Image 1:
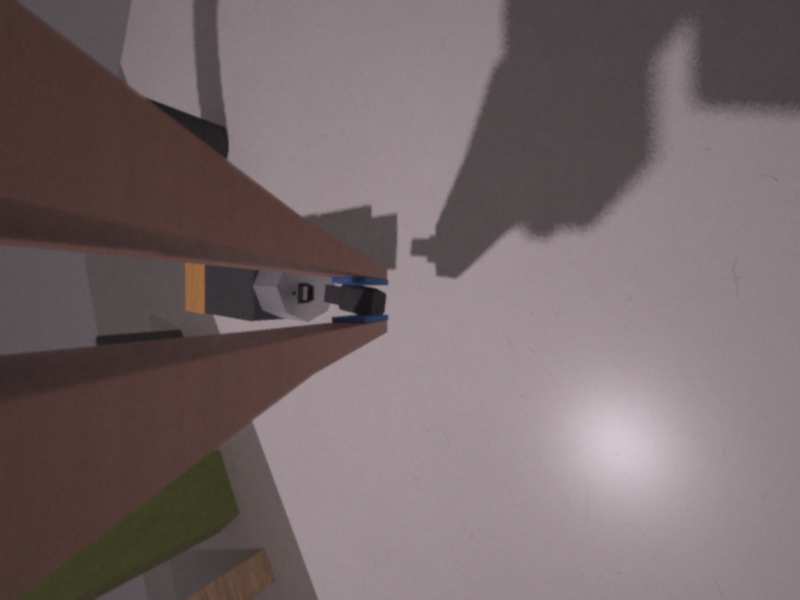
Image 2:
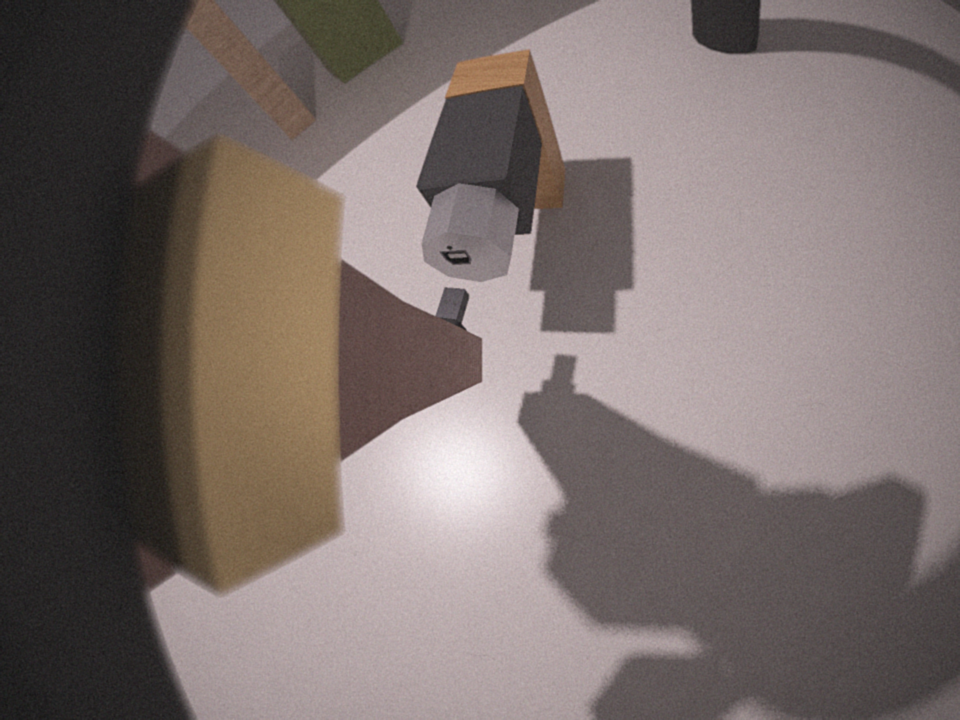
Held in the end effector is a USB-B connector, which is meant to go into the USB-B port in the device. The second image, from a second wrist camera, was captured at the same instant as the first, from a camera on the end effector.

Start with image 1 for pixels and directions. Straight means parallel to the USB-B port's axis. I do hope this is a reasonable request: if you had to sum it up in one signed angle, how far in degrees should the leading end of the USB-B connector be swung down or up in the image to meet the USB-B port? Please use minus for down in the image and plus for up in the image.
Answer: -6°
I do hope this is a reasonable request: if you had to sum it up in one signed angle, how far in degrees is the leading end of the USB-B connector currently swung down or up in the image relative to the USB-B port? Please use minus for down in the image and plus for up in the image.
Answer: +6°
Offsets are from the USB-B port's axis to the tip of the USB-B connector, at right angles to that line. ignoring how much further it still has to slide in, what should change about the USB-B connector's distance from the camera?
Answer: make it closer
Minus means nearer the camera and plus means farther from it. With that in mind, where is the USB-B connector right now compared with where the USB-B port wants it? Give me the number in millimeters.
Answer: +5.7 mm
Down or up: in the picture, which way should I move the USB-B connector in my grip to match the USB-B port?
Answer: down
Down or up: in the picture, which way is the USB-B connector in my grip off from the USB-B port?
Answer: up
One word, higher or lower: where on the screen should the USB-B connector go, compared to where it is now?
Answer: lower
